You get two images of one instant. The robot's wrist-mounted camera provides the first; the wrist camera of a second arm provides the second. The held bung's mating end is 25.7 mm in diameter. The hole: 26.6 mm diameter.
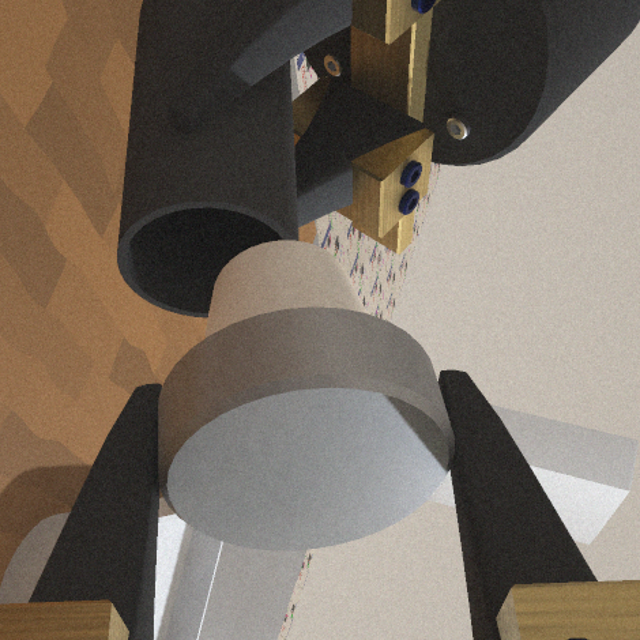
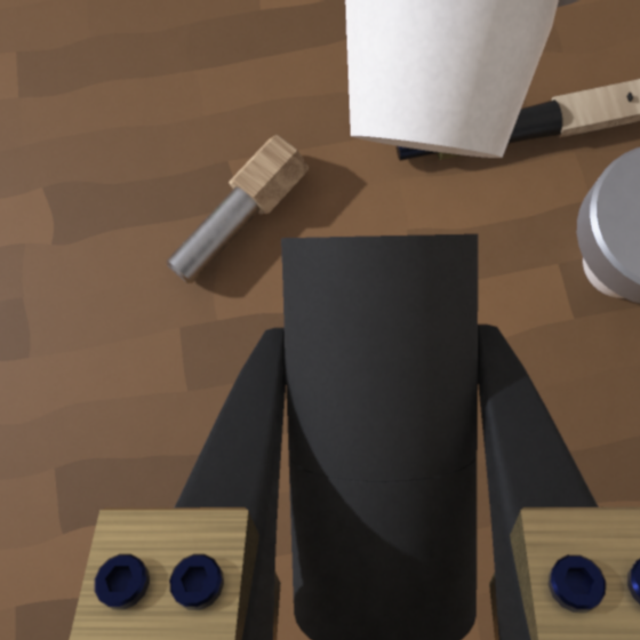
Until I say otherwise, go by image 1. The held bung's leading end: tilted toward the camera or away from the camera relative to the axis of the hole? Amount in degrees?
10° away

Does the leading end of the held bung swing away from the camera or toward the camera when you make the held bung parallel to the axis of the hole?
toward

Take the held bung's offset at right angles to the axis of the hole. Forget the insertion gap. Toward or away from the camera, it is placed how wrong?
Too much toward the camera

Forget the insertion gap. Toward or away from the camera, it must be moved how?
Away from the camera

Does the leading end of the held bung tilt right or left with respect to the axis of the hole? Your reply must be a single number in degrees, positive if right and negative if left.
-4

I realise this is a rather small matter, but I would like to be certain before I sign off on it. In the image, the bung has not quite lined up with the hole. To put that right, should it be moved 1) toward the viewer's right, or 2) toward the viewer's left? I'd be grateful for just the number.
2
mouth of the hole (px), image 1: [209, 265]
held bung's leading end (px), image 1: [280, 293]
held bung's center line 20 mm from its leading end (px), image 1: [296, 397]
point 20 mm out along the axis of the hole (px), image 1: [206, 370]
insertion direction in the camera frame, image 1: [-0.02, -0.86, 0.50]
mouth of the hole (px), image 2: [379, 236]
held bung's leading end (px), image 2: [425, 146]
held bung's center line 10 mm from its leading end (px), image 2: [439, 66]
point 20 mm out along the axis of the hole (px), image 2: [376, 98]
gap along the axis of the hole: 11.4 mm
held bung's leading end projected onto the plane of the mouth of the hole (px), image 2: [426, 234]
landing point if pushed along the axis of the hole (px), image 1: [278, 233]

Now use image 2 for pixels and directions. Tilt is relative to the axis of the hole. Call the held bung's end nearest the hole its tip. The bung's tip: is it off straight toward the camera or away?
Away, by 5°.

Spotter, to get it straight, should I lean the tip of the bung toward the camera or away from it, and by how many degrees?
Toward the camera, 5°
